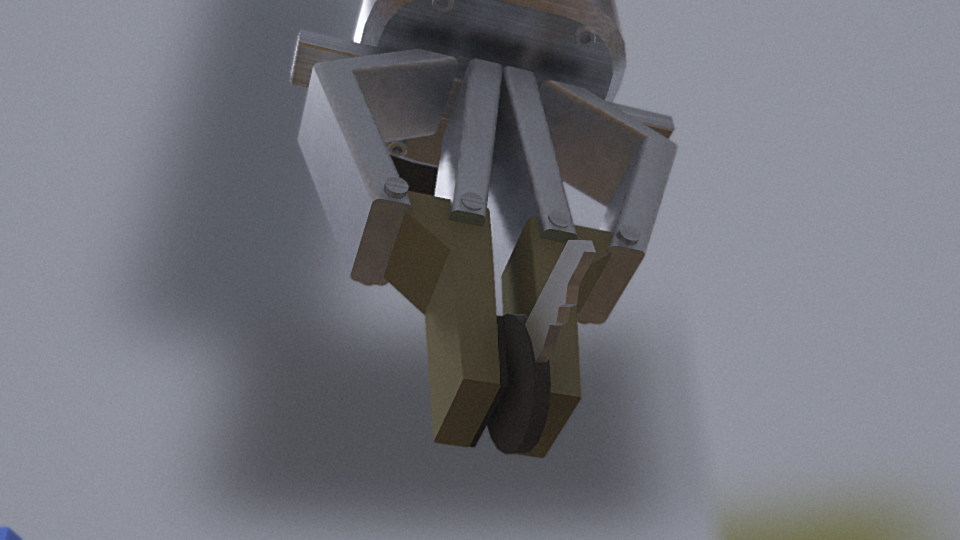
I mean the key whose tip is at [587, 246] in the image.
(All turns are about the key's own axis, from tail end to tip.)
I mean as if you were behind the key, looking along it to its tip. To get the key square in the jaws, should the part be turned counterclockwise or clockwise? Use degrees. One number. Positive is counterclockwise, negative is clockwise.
10
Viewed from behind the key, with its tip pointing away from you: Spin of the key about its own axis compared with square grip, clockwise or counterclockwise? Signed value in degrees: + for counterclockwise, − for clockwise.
-10
